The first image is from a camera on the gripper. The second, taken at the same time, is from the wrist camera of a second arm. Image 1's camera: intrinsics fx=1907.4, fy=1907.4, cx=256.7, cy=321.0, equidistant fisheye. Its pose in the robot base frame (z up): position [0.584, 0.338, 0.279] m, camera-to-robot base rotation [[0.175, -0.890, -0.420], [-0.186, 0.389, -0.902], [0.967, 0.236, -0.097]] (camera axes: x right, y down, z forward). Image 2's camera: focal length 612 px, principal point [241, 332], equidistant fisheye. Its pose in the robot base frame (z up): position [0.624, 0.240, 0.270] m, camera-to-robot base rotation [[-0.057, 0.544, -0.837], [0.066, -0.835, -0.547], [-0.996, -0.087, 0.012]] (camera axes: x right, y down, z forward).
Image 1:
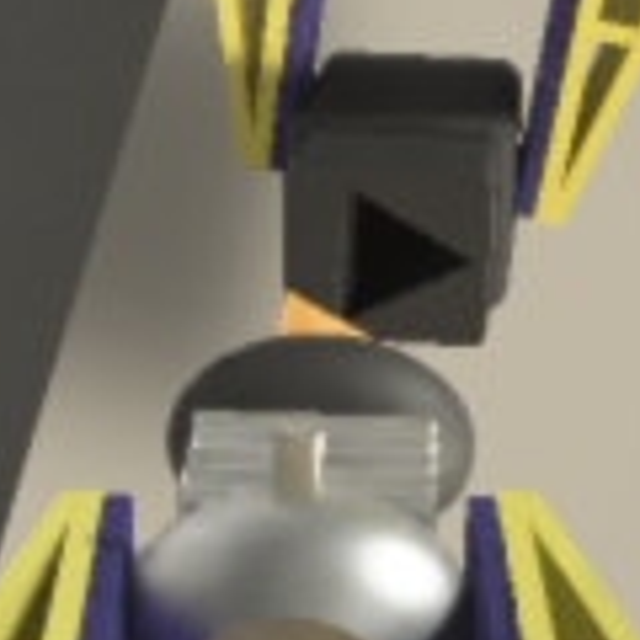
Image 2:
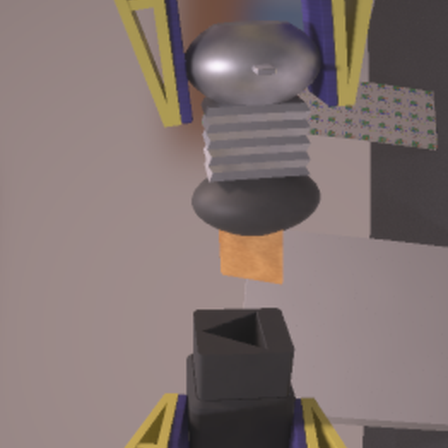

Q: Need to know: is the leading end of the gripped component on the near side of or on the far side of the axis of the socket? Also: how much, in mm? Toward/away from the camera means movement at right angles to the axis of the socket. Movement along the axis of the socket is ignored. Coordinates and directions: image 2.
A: 6.6 mm to the far side

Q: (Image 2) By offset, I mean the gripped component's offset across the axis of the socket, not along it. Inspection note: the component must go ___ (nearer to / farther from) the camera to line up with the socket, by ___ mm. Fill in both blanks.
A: Nearer to, 6.6 mm

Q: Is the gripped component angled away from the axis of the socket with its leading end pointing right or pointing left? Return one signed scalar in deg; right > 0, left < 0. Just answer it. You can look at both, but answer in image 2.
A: 5

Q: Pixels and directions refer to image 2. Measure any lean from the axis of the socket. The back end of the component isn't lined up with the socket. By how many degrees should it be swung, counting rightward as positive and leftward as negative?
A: +5°
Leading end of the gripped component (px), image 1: [330, 359]
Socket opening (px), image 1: [385, 257]
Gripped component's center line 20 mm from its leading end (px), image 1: [317, 463]
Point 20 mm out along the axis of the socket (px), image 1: [359, 341]
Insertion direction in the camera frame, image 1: [0.17, -0.39, 0.90]
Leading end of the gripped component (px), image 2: [258, 271]
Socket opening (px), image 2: [242, 330]
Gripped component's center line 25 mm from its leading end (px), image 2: [255, 159]
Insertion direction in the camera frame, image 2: [-0.05, 0.84, 0.55]
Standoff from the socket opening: 10.8 mm
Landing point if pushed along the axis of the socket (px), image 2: [255, 314]
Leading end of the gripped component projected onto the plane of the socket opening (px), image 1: [345, 313]
